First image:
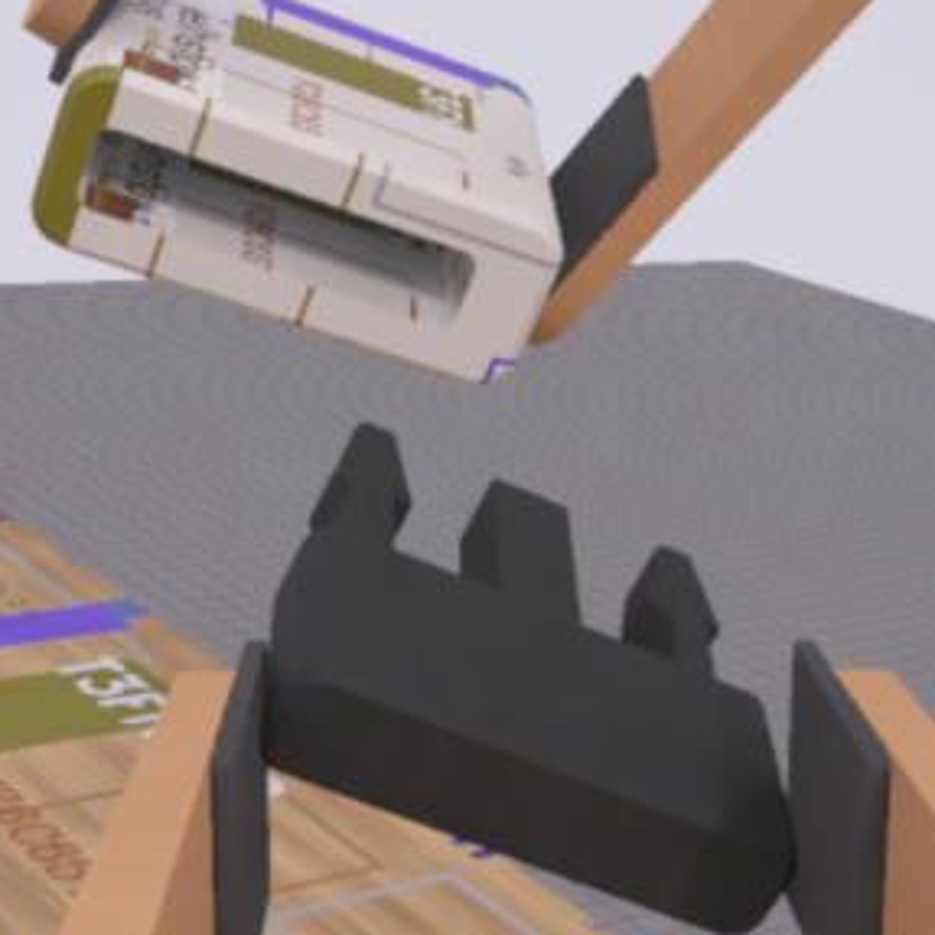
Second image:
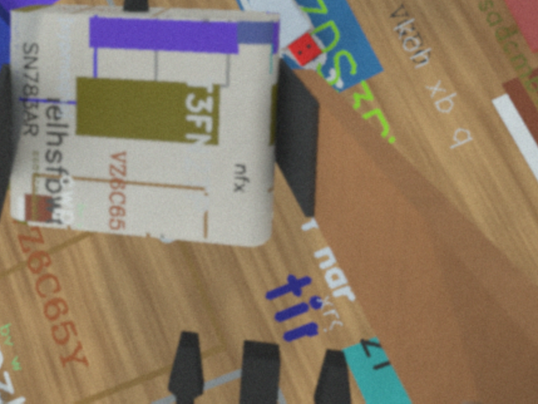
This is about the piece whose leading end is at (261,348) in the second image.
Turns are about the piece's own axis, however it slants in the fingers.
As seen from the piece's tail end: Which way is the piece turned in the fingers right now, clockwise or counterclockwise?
clockwise

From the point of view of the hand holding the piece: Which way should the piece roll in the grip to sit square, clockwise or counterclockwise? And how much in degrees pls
counterclockwise, 24.9°
